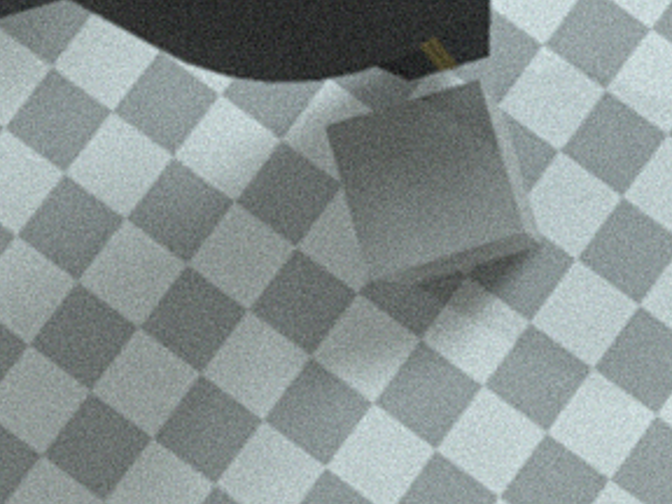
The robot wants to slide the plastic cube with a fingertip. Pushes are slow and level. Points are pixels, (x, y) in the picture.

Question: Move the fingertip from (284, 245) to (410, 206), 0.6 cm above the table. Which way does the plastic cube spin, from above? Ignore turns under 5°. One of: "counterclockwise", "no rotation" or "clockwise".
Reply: no rotation
